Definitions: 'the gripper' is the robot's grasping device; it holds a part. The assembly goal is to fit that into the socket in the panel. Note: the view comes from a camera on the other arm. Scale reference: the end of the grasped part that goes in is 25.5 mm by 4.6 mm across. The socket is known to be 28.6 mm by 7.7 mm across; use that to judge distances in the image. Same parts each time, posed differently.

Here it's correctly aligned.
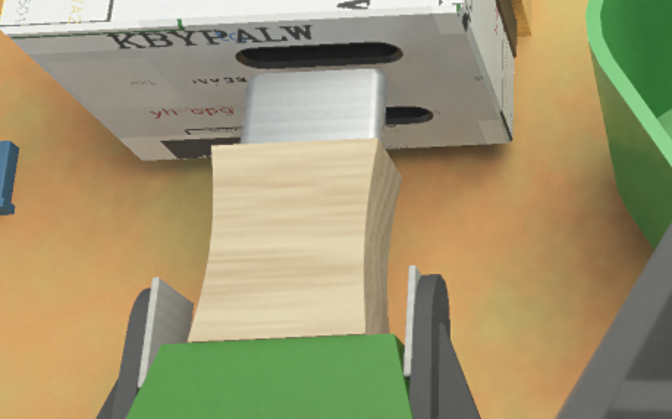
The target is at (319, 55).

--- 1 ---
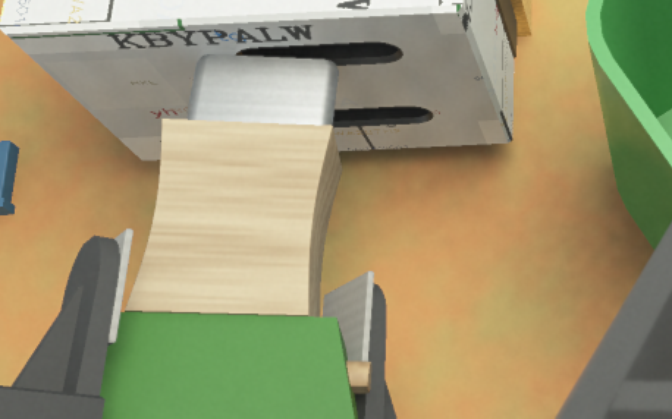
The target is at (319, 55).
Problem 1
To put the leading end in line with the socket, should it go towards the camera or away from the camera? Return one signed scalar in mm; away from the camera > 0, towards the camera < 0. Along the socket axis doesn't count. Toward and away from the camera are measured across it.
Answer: -3

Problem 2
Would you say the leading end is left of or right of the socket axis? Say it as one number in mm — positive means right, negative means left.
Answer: -9

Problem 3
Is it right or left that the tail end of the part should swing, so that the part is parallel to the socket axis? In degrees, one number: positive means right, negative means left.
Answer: 2.4

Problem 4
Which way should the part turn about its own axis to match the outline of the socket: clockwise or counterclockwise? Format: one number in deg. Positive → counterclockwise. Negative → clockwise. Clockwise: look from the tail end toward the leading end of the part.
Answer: 8.7

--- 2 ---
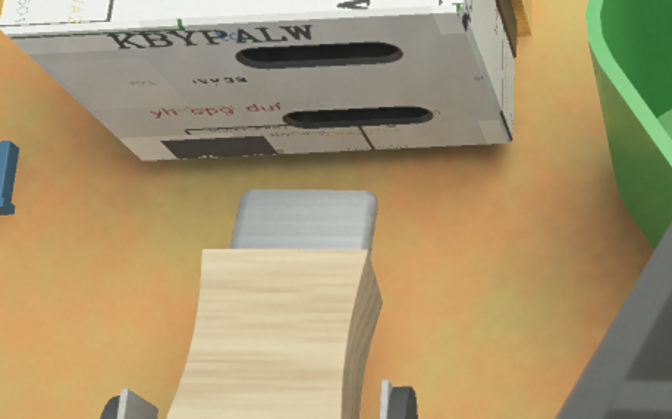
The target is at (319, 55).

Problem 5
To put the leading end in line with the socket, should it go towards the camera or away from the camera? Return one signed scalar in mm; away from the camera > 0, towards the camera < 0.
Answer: -16

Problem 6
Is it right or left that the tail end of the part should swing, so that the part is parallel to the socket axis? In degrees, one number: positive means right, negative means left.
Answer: 4.6

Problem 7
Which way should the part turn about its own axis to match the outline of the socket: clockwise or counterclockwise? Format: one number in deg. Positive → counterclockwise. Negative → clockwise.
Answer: 3.8

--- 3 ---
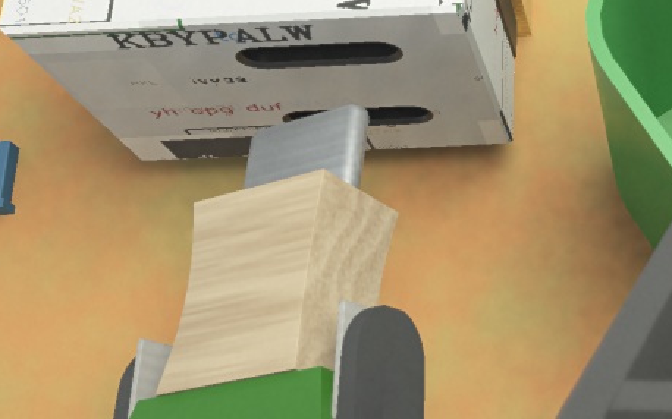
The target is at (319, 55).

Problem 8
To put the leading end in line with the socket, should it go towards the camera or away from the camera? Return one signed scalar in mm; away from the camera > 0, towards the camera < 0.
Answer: -2

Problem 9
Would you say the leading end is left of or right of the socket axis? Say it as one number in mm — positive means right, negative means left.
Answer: -1

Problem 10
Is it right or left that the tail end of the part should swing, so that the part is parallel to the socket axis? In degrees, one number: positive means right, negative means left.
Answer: 3.3

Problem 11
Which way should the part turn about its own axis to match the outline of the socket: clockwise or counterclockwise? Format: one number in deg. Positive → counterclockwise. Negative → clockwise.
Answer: -25.6

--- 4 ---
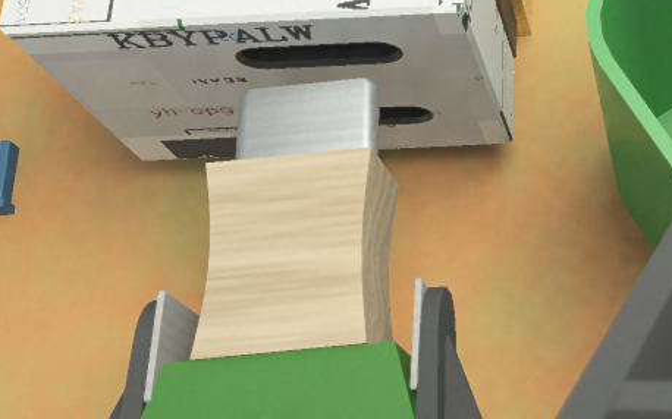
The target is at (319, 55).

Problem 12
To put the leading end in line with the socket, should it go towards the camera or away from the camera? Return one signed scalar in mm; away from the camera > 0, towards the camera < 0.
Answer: -2

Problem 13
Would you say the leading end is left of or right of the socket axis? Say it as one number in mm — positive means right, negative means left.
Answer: -1

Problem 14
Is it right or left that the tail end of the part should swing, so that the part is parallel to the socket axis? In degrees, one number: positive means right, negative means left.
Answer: -2.2

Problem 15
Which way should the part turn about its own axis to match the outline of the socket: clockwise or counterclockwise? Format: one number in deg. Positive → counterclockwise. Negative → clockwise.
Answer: -2.0

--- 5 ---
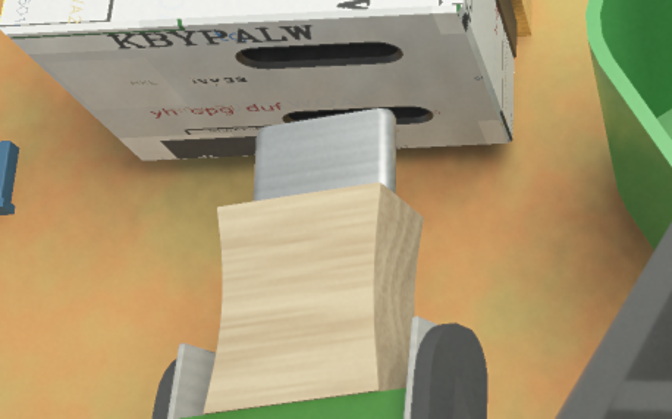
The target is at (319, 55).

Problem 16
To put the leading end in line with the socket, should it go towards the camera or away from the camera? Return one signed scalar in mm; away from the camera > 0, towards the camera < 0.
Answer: 5

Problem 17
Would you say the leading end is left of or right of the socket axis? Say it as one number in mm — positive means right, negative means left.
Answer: 2

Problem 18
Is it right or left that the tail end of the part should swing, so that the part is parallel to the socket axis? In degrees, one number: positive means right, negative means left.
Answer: -2.7

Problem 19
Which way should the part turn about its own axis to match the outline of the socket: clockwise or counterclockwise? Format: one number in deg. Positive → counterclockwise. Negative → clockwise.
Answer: -9.3

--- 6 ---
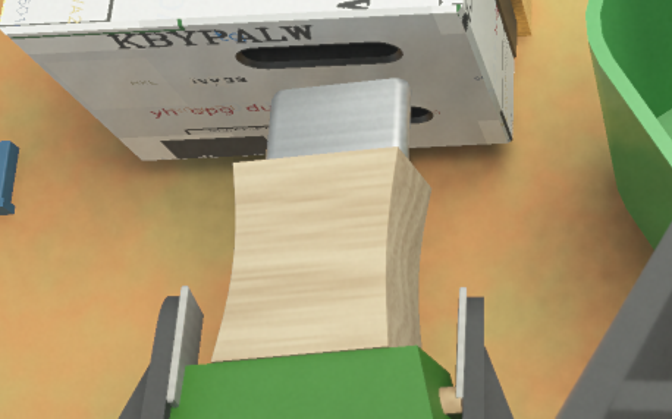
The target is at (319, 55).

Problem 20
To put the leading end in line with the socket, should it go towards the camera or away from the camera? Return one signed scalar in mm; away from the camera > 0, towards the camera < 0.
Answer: 4

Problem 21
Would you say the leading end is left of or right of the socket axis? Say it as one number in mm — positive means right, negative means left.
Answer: 4

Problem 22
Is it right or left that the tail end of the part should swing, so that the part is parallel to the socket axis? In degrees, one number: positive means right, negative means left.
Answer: -0.3

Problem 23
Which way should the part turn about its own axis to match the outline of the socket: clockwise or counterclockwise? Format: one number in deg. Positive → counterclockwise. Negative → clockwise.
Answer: -5.7

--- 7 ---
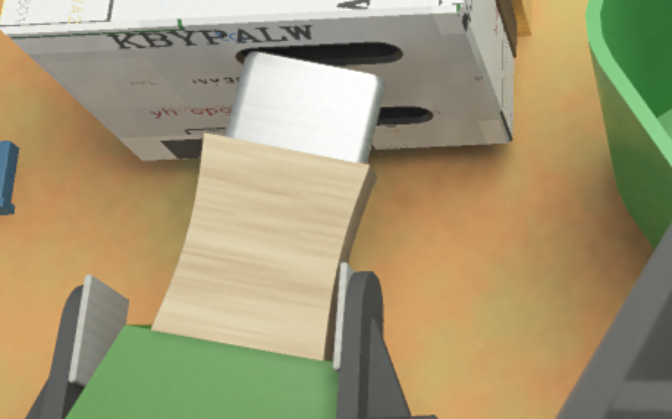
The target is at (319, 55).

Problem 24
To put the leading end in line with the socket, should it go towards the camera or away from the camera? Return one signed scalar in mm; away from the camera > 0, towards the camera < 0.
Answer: 1

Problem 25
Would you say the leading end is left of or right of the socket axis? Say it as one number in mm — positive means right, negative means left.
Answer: 0

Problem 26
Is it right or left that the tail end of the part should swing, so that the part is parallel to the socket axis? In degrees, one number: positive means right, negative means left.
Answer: 8.8

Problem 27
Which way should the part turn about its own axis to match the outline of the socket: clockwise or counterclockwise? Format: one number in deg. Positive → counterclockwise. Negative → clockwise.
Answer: 10.8
